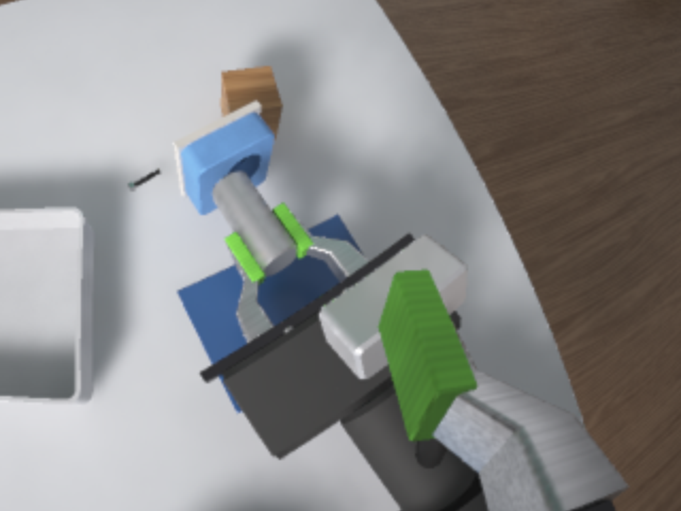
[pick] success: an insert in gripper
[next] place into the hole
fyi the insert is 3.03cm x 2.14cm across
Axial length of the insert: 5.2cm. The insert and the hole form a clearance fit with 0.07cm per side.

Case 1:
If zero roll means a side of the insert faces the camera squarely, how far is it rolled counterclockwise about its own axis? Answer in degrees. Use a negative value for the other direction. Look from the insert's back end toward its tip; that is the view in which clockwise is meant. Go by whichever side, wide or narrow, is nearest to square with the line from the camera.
-11

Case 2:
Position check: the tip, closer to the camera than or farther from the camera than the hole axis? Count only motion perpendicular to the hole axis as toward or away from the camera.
closer

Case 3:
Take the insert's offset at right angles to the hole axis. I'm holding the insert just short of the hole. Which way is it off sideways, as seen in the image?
Left.

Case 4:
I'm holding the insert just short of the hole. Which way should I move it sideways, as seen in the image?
Right.

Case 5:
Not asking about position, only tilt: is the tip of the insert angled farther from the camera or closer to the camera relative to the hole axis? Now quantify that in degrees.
4° farther

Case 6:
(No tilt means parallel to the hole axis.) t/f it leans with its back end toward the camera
true

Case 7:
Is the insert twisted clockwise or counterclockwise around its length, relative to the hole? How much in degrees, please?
5° counterclockwise

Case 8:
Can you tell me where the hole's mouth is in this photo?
(243, 171)

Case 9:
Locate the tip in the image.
(228, 186)

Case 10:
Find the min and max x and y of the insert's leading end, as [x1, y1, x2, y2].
[213, 171, 244, 201]

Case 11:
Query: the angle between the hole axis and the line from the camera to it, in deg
68

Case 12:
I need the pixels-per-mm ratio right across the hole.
1.7

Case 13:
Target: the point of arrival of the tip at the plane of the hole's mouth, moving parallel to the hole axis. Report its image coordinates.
(221, 176)

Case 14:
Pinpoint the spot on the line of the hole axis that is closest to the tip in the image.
(250, 181)
